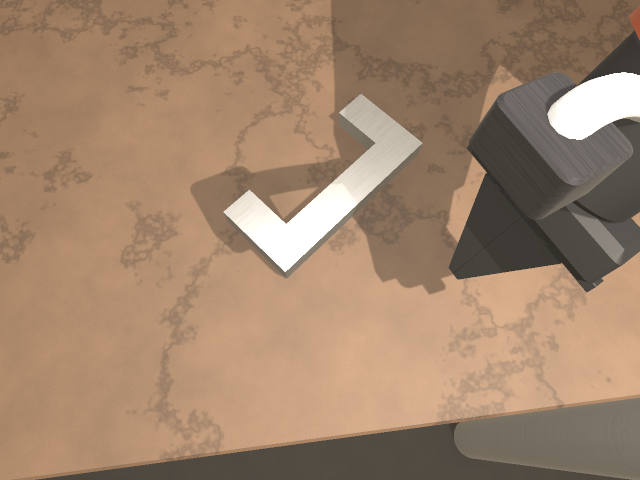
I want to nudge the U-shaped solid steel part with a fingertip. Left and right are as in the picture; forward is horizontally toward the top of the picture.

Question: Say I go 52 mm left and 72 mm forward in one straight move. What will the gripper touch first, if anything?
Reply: Nothing
